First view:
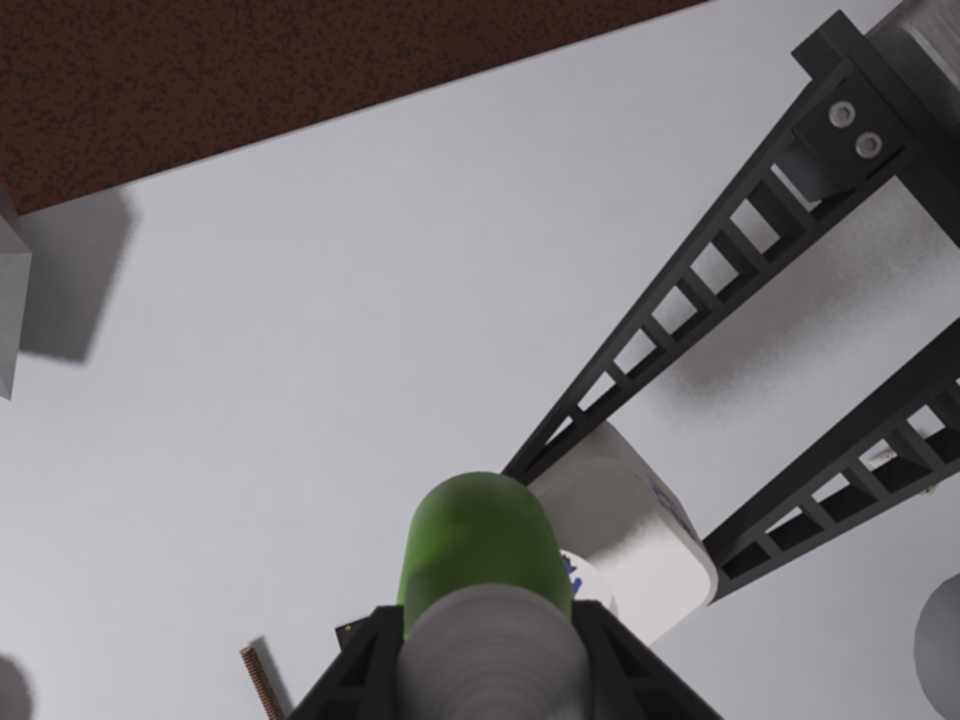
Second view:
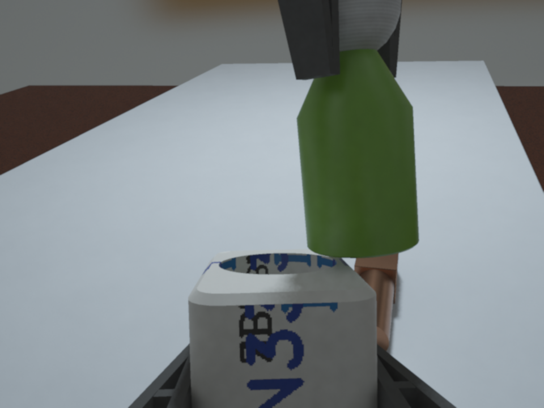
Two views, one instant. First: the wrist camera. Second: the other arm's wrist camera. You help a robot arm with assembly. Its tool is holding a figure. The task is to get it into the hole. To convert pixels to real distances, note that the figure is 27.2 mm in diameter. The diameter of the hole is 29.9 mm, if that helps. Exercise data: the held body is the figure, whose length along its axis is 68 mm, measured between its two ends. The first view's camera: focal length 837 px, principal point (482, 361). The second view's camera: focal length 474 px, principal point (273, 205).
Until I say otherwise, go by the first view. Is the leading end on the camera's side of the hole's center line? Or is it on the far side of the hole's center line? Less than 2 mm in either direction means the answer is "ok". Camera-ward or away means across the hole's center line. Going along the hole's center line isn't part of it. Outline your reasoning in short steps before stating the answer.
The first view: leading end at (479, 540), hole at (542, 620)
The second view: leading end at (361, 243), hole at (277, 262)
Let g be the gap along the axis, d the offset away from the first view's camera, and s the offset to the right in the first view
s ≈ -13.9 mm
In the first view it looks -13.8 mm out along the axis: 0.4 g + 0.91 d + 0.09 s = -13.8
In the second view it looks 4.2 mm out along the axis: 0.98 g + 0.13 d - 0.12 s = 4.2
Solving: g = 4.7 mm, d = -15.8 mm
Answer: camera's side

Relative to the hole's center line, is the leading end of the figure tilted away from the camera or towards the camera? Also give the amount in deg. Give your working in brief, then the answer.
Leading end at (479, 540)
50 mm back along its center line: (491, 663)
If it were straight, that would be at (446, 666)
The difference has a component of 8.6 px towards the camera
At about 7.28 px/mm, that's 8.6 / 7.28 = 1.2 mm
Its back end leans asin(1.2 / 50) = 1° that way, so its leading end points away from the camera
Answer: away, 1°

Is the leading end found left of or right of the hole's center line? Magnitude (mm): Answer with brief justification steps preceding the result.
Leading end at (479, 540), hole at (542, 620)
Gap along the axis ≈ 4.7 mm
Pushed straight in, it lands at (482, 533)
Its miss has a component of 71.4 px left
Scale that way ≈ 5.13 px/mm
Offset = 71.4 / 5.13 = 13.9 mm
Answer: left, 13.9 mm

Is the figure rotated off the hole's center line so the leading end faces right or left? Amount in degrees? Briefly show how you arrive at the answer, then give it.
Leading end at (479, 540)
50 mm back along its center line: (491, 663)
If it were straight, that would be at (446, 666)
The difference has a component of 44.3 px right
At about 7.69 px/mm, that's 44.3 / 7.69 = 5.8 mm
Its back end leans asin(5.8 / 50) = 7° that way, so its leading end points left
Answer: left, 7°

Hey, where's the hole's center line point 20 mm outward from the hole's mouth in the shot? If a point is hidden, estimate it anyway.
(540, 669)

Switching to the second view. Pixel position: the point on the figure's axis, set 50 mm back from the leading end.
(348, 33)

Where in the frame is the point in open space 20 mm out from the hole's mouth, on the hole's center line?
(275, 183)

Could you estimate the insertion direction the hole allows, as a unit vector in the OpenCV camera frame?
[0.02, 1.00, 0.06]

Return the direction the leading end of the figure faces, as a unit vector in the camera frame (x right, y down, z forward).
[0.09, 0.98, 0.15]

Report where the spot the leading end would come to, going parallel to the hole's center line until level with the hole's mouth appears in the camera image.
(362, 262)
